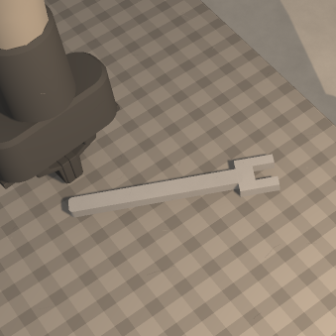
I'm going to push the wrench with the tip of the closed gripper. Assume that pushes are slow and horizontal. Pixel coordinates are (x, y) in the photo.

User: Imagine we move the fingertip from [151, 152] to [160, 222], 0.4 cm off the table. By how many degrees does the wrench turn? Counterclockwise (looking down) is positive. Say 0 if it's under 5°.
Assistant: 33
